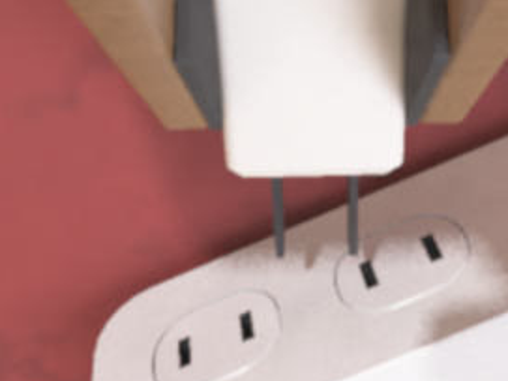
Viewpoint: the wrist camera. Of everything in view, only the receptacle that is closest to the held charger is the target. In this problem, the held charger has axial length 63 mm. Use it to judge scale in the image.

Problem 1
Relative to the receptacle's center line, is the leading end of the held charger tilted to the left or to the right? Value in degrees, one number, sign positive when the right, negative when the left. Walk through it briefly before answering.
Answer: Leading end at (316, 247)
30 mm back along its center line: (312, 94)
If it were straight, that would be at (248, 112)
The difference has a component of 66.0 px to the right
At about 6.37 px/mm, that's 66.0 / 6.37 = 10.4 mm
Its tail end leans asin(10.4 / 30) = 20° that way, so its leading end points to the left
Answer: -20
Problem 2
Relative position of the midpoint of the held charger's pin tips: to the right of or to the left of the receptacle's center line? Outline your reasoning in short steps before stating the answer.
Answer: Leading end at (316, 247), receptacle at (400, 261)
Gap along the axis ≈ 11.8 mm
Pushed straight in, it lands at (339, 291)
Its miss has a component of 68.1 px to the left
Scale that way ≈ 5.39 px/mm
Offset = 68.1 / 5.39 = 12.6 mm
Answer: Left
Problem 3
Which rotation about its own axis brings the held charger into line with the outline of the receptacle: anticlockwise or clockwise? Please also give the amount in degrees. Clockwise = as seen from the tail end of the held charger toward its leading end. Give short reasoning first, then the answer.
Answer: Across its leading end, its midline runs from (276, 248) to (356, 246)
Matched to the receptacle, that would run from (276, 252) to (355, 242)
So it's rolled about 9° clockwise
Answer: Anticlockwise, 9 deg
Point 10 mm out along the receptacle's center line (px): (383, 222)
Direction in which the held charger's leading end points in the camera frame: [0.02, 0.87, 0.49]
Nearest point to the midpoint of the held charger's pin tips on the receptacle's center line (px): (380, 215)
